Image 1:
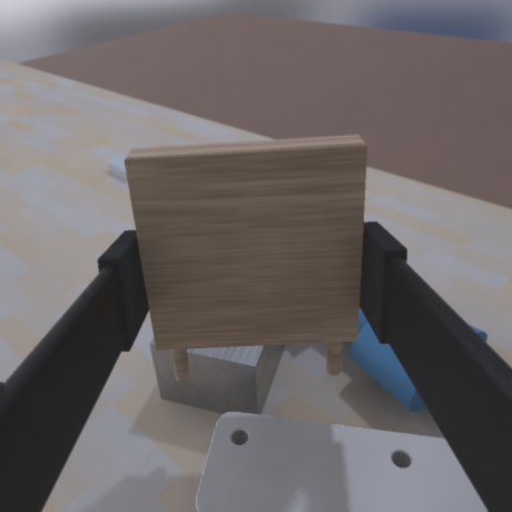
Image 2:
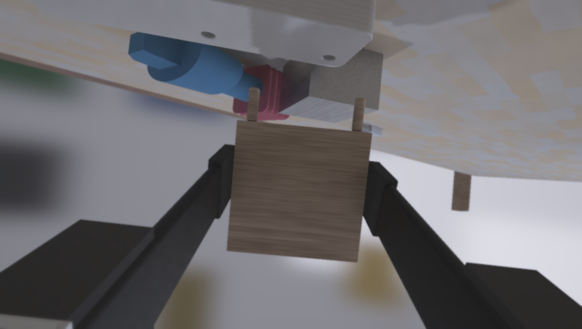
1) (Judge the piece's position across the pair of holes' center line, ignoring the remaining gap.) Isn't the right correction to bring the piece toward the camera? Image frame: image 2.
Yes
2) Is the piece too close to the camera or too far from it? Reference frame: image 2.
Too far
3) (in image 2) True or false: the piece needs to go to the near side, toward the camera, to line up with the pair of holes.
True
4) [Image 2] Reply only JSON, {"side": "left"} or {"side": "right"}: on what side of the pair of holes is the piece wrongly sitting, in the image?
{"side": "right"}
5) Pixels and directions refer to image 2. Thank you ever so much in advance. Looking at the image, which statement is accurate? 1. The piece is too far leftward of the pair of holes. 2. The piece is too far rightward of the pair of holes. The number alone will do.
2
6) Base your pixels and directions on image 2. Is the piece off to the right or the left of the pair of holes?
It's off to the right.
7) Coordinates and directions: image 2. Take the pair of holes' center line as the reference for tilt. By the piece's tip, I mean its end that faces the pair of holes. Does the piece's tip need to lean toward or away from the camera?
It needs to lean away from the camera.
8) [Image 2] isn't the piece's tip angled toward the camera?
yes
